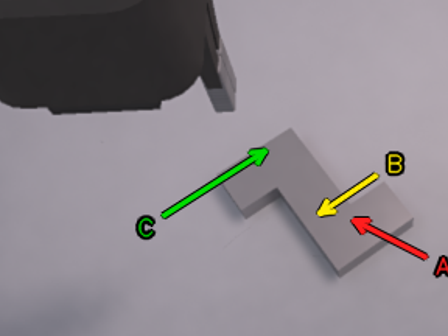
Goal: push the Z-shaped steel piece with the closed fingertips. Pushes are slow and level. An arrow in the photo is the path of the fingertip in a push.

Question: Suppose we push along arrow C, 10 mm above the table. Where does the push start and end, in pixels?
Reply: From [163, 215] to [264, 151]

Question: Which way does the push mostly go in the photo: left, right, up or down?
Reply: right

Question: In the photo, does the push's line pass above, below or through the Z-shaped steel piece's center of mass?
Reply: Above it

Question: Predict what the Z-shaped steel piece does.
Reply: It slides, and turns clockwise by about 25° (seen from above).
